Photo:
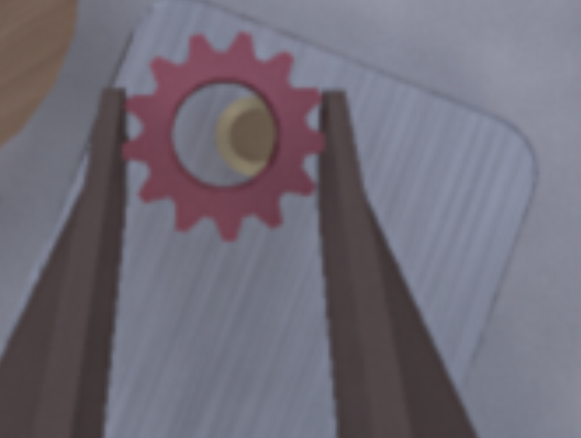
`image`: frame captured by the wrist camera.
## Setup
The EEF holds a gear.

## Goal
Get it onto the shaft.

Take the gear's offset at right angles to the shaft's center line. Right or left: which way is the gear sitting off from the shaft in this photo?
left
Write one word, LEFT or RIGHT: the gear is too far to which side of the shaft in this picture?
LEFT
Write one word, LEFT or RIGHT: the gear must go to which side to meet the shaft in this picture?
RIGHT
